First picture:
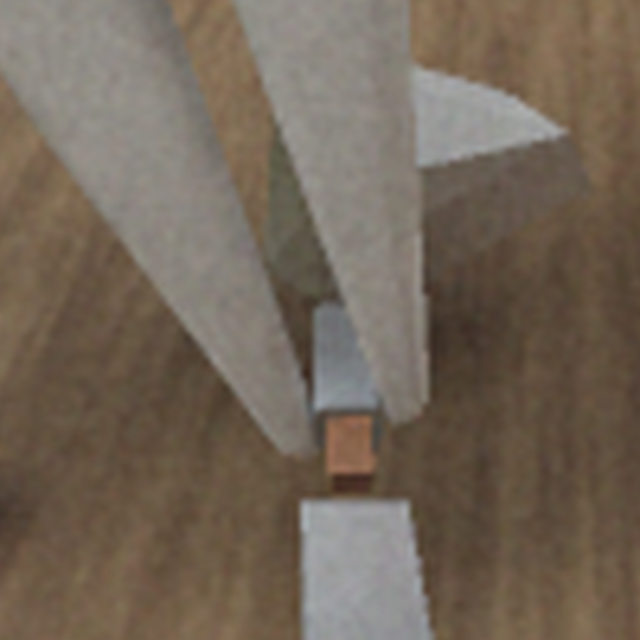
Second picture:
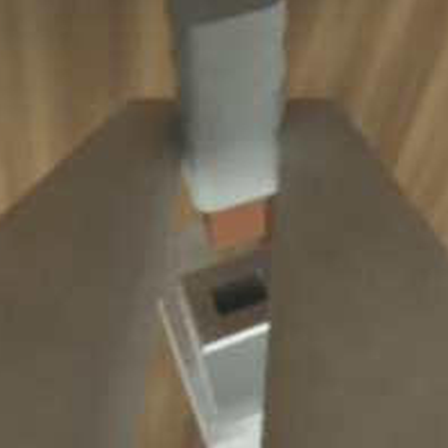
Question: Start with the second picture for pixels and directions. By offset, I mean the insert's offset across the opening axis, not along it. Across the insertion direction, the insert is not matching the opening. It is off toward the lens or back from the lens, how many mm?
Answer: Back from the lens, 1.3 mm.

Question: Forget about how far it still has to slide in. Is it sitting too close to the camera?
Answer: No

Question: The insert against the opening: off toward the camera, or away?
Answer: away

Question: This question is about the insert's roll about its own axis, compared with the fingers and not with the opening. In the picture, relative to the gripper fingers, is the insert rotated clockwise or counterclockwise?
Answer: It's rotated counterclockwise.

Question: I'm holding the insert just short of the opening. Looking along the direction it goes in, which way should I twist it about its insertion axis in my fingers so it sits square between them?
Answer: Clockwise

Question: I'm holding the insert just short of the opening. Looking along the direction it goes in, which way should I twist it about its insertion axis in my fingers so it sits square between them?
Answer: Clockwise

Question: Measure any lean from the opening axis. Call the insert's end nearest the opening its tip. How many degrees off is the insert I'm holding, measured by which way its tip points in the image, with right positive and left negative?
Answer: -2.4°

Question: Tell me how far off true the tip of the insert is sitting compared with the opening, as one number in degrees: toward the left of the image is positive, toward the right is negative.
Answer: 2.4°

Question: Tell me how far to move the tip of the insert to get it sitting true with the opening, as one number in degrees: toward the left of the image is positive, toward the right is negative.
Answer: -2.4°
